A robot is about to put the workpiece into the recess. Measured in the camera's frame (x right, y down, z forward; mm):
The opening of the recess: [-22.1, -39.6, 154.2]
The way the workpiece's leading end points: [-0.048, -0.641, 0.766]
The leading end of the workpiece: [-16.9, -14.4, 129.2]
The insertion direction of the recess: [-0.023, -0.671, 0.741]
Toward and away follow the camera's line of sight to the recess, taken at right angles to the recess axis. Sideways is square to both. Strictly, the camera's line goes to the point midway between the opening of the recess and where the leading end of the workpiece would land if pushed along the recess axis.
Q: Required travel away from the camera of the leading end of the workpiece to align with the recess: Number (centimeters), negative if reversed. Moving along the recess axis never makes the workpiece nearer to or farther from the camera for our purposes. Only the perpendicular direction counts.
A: -0.1
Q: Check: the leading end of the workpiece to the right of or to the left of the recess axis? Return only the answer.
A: right
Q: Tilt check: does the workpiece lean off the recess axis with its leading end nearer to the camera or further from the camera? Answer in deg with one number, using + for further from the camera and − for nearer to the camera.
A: 2
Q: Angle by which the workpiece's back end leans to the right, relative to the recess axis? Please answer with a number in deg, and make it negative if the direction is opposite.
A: 1
